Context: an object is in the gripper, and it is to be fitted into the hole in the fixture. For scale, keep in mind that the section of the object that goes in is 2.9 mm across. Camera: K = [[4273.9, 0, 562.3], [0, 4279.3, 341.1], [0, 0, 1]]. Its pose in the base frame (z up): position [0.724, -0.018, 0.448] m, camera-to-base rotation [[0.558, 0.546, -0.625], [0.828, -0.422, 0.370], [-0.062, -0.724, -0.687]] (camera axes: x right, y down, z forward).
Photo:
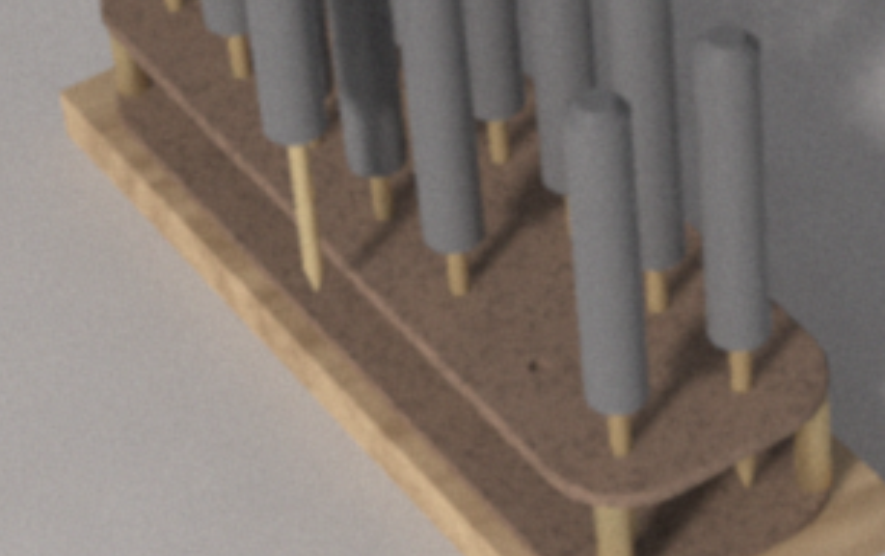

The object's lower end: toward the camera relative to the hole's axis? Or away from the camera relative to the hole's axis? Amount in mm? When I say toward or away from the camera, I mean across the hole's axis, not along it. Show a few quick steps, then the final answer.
Tip at (317, 289), hole at (539, 366)
Gap along the axis ≈ 3.3 mm
Pushed straight in, it lands at (319, 306)
Its miss has a component of 85.2 px away from the camera
Scale that way ≈ 4.81 px/mm
Offset = 85.2 / 4.81 = 17.7 mm
Final answer: Away, 17.7 mm
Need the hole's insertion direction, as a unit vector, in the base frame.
[0.00, 0.00, -1.00]
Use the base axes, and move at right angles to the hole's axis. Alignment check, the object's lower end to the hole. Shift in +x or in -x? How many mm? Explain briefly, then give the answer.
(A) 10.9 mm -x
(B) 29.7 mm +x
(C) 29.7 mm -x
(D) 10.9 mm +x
Move right ≈ 30.1 mm, along [0.47, 0.88, 0.00]
Move away from the camera ≈ -17.7 mm, along [-0.88, 0.47, 0.00]
x: 30.1 × 0.47 + -17.7 × -0.88 = 29.7 mm
Final answer: B
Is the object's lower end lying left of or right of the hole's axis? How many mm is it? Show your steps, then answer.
Tip at (317, 289), hole at (539, 366)
Gap along the axis ≈ 3.3 mm
Pushed straight in, it lands at (319, 306)
Its miss has a component of 211.3 px left
Scale that way ≈ 7.02 px/mm
Offset = 211.3 / 7.02 = 30.1 mm
Final answer: Left, 30.1 mm
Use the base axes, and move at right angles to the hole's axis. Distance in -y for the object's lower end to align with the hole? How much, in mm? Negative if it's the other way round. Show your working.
Move right ≈ 30.1 mm, along [0.47, 0.88, 0.00]
Move away from the camera ≈ -17.7 mm, along [-0.88, 0.47, 0.00]
y: 30.1 × 0.88 + -17.7 × 0.47 = 18.2 mm
Final answer: -18.2
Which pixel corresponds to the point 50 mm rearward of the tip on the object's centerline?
(281, 18)
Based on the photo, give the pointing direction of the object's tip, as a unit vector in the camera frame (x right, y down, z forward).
[0.06, 0.72, 0.69]
